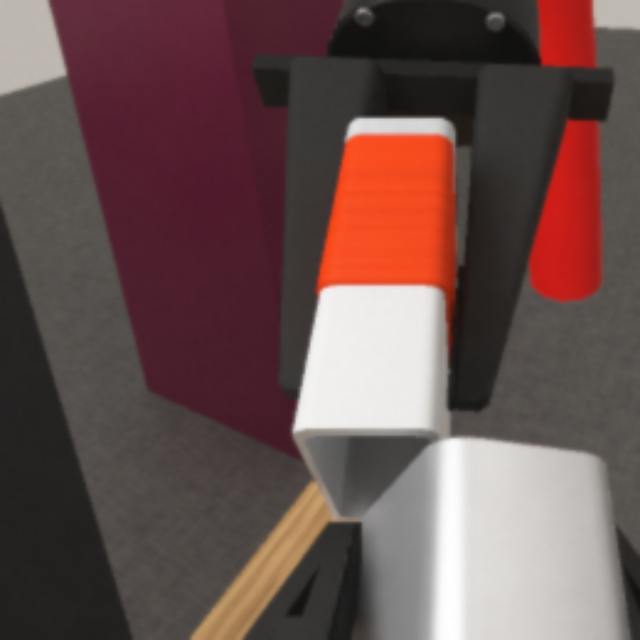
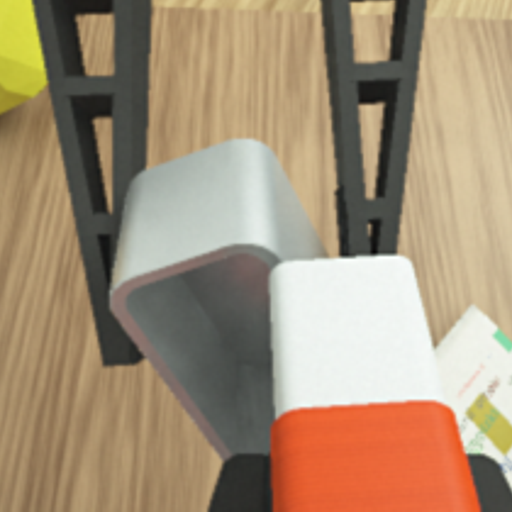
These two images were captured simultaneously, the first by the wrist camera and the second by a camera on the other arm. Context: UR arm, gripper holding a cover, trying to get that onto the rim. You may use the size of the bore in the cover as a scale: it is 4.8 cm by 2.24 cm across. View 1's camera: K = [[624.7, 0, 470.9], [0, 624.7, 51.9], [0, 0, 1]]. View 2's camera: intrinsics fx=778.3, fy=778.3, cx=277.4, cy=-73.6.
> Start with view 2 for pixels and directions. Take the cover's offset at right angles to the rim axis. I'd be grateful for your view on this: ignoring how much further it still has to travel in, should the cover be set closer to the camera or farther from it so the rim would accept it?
closer
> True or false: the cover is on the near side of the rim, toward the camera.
False
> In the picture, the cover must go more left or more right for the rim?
More right
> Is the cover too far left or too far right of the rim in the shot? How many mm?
Left, 14.0 mm
